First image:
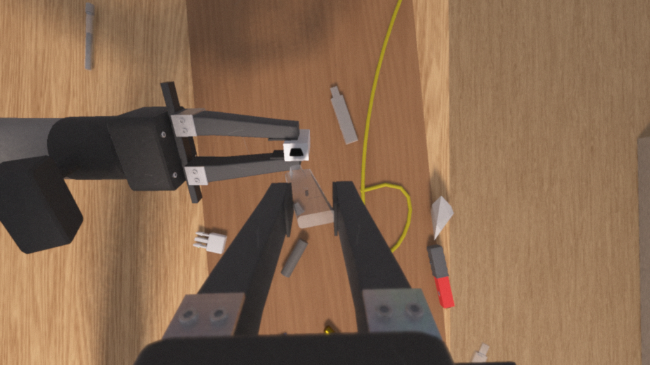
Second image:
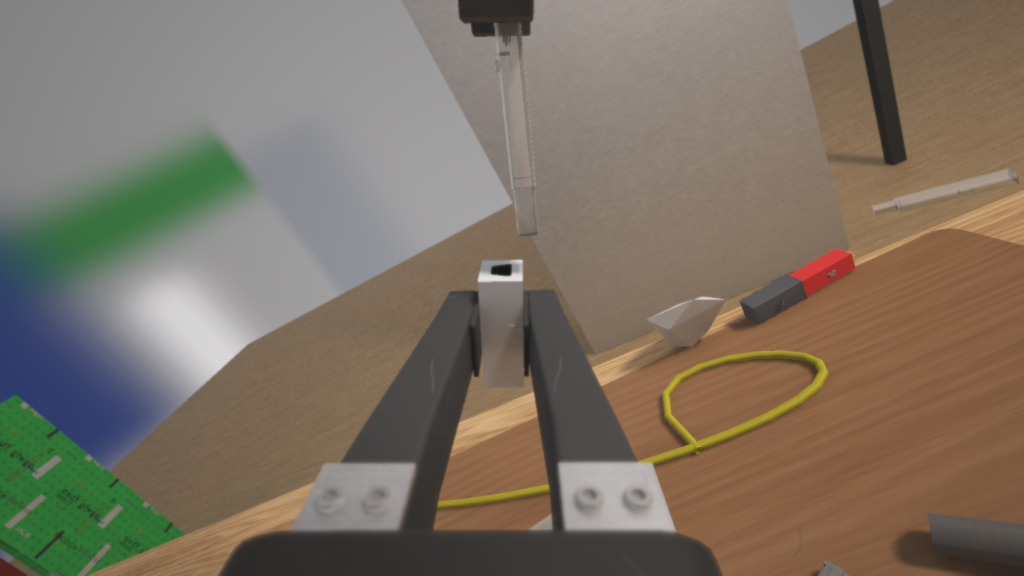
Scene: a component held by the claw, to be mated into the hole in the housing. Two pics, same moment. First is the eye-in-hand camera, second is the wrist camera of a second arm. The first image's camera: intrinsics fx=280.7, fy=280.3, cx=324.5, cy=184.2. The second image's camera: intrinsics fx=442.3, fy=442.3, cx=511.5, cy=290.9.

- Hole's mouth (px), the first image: [296, 152]
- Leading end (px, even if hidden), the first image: [295, 168]
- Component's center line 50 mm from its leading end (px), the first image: [305, 192]
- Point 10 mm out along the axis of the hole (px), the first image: [295, 156]
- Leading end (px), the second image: [528, 234]
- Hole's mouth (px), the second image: [501, 270]
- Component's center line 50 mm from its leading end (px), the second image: [511, 71]
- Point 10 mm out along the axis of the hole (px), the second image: [500, 242]
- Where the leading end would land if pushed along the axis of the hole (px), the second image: [528, 269]
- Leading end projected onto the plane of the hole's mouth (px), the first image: [297, 162]
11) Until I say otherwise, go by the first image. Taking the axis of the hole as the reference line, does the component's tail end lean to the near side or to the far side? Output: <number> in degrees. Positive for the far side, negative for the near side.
-8
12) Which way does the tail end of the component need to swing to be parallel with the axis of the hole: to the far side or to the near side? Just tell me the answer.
Far side
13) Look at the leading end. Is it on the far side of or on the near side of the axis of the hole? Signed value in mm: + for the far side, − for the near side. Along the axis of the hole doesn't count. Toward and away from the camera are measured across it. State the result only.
9
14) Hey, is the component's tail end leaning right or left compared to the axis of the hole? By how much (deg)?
Right, 10 deg
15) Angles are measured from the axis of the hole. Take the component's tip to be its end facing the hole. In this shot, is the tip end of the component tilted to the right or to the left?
It's tilted to the left.
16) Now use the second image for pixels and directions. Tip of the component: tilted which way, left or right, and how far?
5° to the right
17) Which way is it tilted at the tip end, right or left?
right
